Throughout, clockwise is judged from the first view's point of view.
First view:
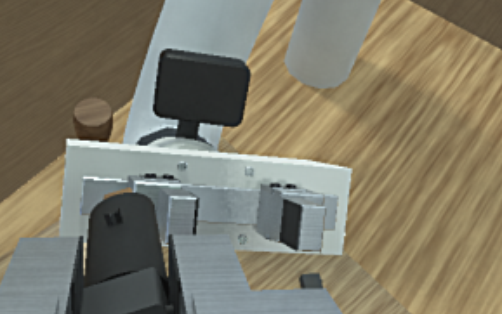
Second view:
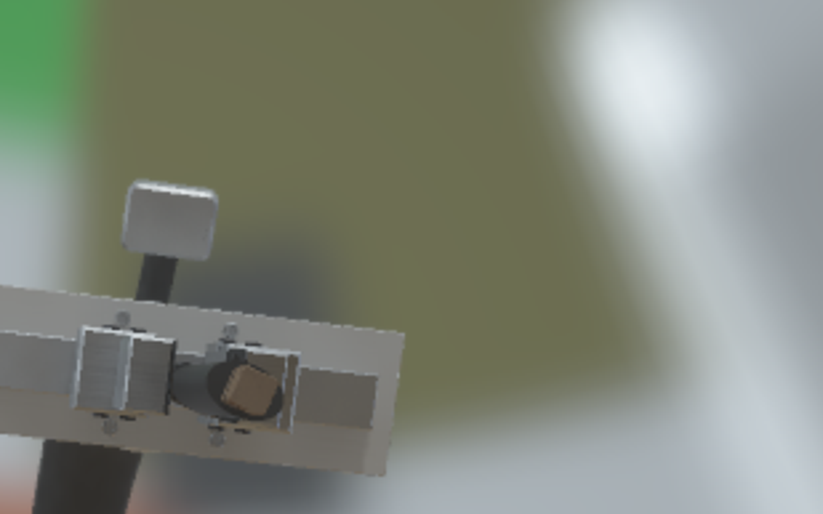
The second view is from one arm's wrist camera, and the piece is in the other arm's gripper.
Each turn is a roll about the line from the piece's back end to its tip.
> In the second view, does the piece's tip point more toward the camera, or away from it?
Toward
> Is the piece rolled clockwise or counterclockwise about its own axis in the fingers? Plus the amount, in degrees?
Counterclockwise, 17°
